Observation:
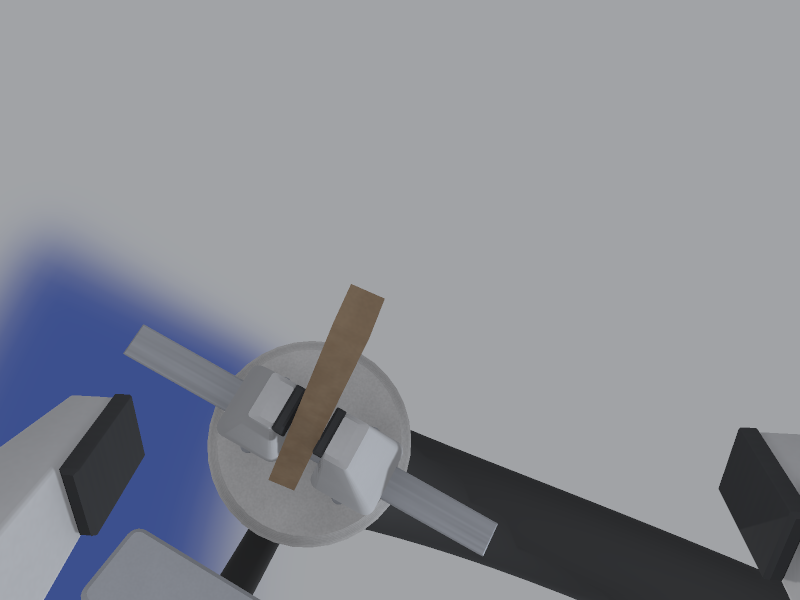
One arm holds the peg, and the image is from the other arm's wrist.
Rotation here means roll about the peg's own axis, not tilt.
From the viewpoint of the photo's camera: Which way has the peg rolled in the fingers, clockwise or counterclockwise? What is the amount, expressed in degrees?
counterclockwise, 6.9 degrees

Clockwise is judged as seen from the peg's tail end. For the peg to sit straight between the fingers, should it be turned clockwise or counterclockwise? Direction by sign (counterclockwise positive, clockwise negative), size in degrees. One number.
6.9

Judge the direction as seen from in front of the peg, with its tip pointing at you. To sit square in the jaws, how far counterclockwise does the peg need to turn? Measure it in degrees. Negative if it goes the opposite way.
-6.9

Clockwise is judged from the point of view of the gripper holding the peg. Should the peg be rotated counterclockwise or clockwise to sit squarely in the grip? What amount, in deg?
counterclockwise, 6.9 degrees
